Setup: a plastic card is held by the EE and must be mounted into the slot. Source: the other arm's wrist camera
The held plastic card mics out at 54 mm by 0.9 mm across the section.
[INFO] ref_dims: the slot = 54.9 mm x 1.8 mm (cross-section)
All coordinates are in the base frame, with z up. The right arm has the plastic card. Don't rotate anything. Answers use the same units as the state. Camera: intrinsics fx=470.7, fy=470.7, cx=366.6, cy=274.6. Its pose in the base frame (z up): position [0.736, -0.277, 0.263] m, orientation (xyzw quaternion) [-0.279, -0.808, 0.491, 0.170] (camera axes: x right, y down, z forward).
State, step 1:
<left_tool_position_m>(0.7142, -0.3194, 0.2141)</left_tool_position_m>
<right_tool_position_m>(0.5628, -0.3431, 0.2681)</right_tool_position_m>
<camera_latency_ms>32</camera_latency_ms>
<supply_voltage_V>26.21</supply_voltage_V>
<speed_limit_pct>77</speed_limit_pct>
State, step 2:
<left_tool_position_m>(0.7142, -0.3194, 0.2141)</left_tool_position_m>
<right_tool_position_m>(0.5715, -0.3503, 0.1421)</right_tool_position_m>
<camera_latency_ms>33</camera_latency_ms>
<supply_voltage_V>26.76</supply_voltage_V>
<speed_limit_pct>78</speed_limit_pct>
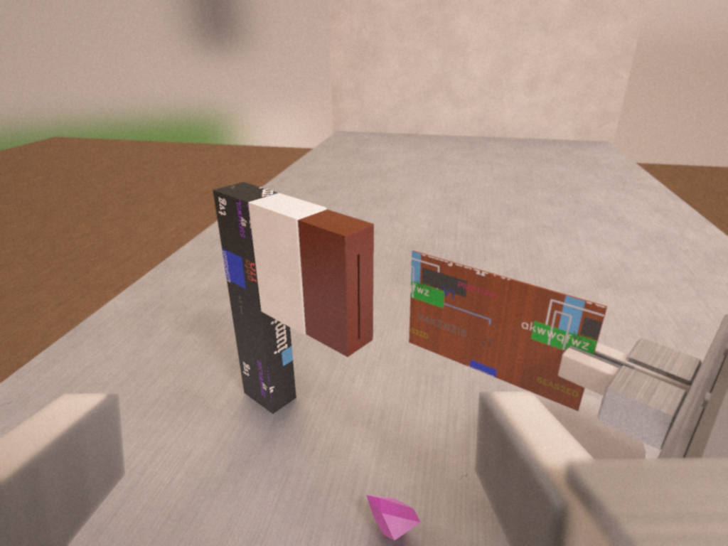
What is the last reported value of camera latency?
33 ms
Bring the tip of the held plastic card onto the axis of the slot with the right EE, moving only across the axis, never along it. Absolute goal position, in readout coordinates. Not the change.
(0.5705, -0.3505, 0.1280)
